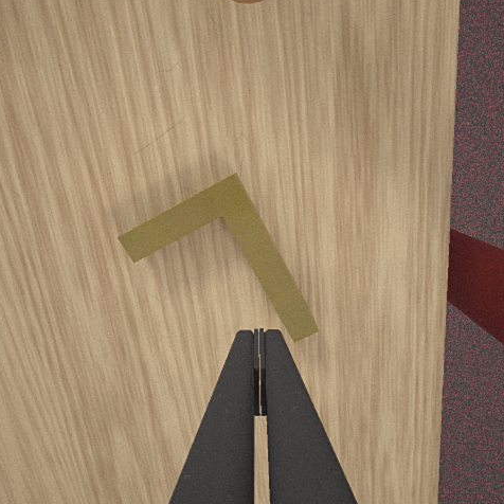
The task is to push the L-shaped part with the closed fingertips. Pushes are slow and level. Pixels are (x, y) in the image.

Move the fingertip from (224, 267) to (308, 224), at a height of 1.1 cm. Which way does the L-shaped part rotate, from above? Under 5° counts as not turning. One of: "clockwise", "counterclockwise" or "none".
counterclockwise

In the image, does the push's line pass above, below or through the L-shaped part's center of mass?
Below it

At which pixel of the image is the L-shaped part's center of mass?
(233, 247)

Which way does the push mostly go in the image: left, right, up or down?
right
